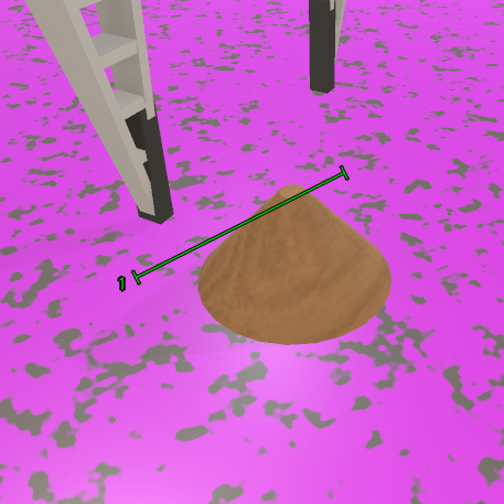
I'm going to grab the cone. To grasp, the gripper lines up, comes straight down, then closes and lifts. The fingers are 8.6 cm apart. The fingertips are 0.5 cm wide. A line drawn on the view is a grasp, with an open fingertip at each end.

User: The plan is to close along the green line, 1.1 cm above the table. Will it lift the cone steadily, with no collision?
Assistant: No
